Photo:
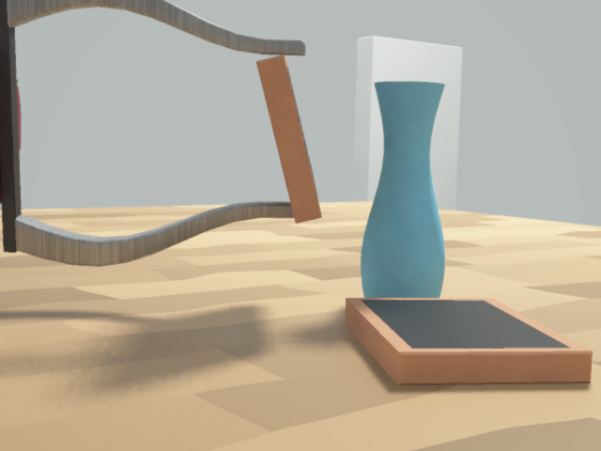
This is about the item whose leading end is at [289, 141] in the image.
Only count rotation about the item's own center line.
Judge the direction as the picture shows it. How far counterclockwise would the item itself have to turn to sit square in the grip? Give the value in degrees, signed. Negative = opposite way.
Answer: -15.0
